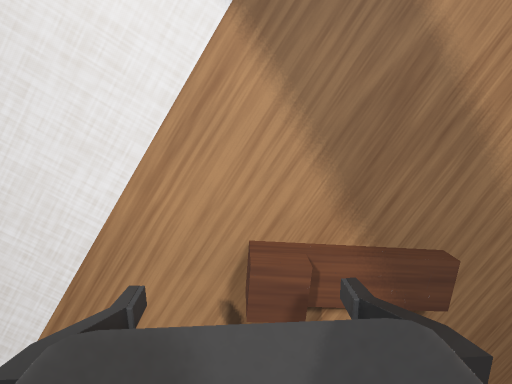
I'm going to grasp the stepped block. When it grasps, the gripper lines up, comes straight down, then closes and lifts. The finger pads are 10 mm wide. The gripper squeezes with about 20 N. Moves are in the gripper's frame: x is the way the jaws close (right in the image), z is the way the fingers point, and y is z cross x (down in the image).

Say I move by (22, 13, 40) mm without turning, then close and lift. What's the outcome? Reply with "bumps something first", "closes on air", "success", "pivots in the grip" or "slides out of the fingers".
success

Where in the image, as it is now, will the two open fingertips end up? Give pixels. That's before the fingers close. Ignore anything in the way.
(205, 275) and (352, 269)

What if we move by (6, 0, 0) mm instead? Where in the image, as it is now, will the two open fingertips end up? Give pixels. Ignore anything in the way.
(158, 294) and (351, 287)
